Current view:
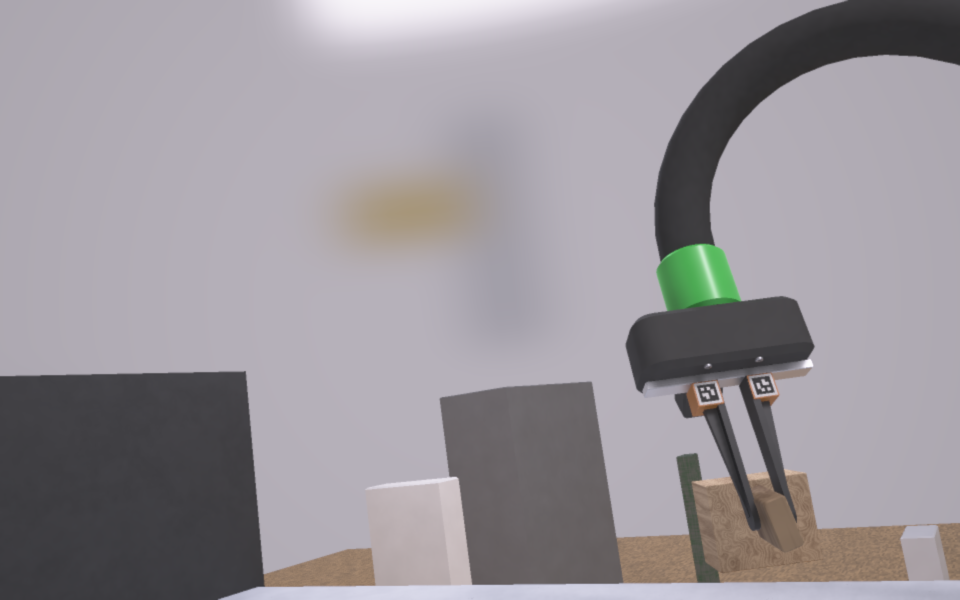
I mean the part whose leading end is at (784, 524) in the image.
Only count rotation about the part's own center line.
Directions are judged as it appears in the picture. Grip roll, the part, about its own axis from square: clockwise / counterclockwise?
Counterclockwise
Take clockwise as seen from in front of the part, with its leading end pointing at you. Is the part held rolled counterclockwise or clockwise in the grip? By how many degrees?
15° counterclockwise
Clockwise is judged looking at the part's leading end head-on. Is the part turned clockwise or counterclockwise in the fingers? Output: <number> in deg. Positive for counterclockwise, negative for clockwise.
15
